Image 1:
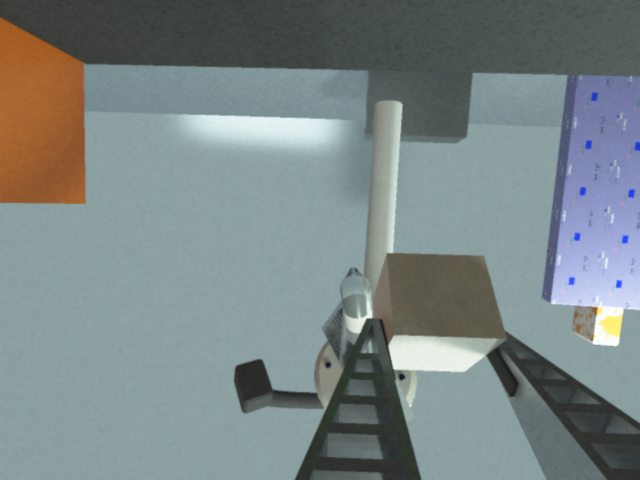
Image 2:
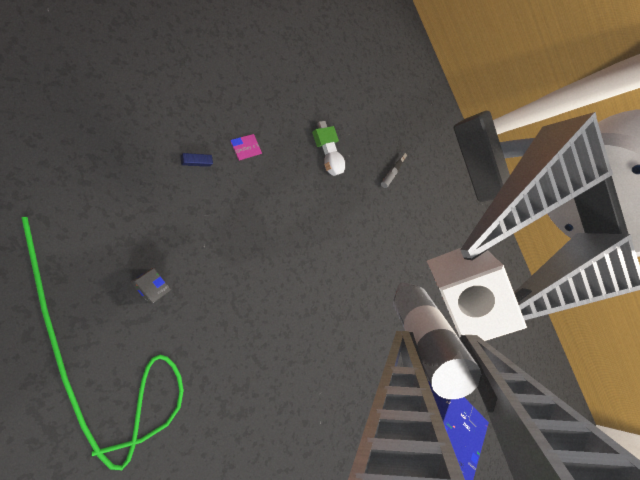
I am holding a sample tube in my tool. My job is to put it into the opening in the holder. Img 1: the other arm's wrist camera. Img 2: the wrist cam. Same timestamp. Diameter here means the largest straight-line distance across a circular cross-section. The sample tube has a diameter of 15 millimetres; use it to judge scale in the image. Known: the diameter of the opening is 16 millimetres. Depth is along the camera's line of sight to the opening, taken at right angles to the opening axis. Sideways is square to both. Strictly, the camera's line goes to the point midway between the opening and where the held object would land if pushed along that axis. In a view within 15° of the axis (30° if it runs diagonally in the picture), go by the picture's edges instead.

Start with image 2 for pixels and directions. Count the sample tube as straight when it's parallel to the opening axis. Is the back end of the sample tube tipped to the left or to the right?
right
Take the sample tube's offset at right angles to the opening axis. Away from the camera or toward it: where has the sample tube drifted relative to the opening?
Toward it
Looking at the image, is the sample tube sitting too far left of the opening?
Yes
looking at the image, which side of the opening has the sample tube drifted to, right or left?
left
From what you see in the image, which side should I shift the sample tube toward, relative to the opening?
The right
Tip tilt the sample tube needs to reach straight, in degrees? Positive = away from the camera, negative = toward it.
+8.0°
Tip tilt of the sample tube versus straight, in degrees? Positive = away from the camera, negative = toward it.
-8.0°
